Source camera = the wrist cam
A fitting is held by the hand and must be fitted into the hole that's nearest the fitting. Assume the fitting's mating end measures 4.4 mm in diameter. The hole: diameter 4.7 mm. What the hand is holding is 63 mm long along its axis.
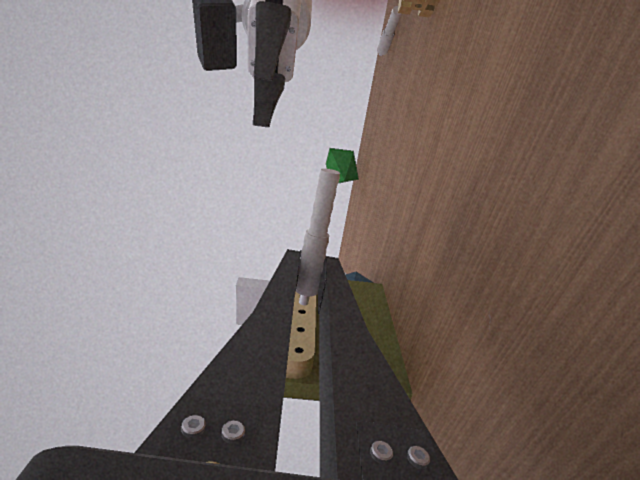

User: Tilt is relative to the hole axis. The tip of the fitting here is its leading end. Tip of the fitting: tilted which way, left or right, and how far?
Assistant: 4° to the left
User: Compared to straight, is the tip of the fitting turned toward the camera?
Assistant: Yes
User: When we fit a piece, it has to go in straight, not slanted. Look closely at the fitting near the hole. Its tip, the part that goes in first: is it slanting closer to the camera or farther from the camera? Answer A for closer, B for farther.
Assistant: A
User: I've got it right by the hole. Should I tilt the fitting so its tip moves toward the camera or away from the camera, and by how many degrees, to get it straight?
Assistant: Tip away from the camera, 3°
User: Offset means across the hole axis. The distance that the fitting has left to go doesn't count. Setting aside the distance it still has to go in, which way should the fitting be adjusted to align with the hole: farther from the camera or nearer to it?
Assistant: Nearer
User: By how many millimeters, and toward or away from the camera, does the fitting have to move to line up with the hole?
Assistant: 1 mm toward the camera.
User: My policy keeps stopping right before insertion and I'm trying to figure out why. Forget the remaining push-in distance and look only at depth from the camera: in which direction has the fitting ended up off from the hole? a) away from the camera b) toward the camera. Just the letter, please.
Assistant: a
